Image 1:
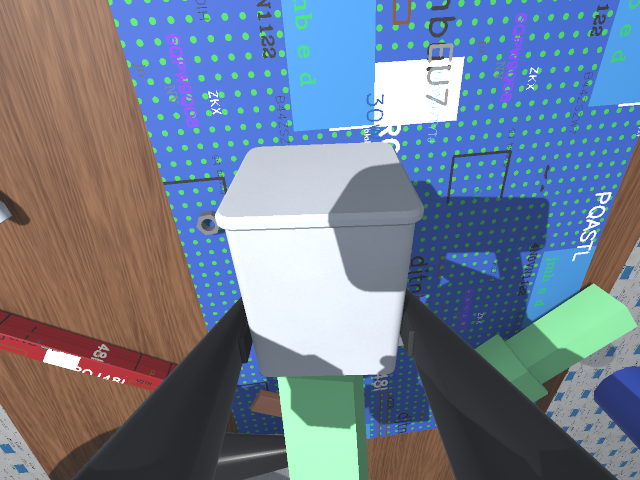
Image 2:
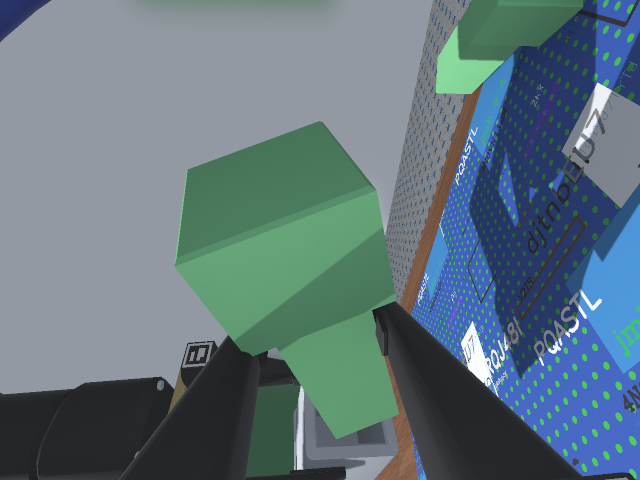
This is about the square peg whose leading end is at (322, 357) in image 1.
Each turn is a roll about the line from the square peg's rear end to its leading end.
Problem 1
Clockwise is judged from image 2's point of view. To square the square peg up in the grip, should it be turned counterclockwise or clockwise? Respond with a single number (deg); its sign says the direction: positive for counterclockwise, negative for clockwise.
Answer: -11
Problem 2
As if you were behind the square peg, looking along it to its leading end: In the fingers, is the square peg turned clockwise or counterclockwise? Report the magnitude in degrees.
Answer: counterclockwise, 11°
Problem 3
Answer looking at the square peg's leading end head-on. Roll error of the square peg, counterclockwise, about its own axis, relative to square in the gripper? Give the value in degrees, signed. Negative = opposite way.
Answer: -11
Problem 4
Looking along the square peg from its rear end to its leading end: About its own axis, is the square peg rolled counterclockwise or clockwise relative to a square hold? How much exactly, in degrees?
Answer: counterclockwise, 11°
